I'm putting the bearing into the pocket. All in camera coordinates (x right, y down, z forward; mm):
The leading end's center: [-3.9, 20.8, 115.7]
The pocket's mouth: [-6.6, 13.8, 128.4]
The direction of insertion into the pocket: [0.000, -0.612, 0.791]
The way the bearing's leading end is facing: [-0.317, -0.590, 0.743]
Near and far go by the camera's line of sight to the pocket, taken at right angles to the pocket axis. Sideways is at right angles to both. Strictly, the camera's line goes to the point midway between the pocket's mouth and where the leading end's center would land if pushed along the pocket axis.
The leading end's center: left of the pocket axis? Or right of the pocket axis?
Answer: Right
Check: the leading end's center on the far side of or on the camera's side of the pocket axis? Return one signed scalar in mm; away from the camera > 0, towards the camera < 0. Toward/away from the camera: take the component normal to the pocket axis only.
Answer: -2.4
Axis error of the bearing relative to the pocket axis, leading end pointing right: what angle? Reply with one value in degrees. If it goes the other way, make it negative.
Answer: -18.5
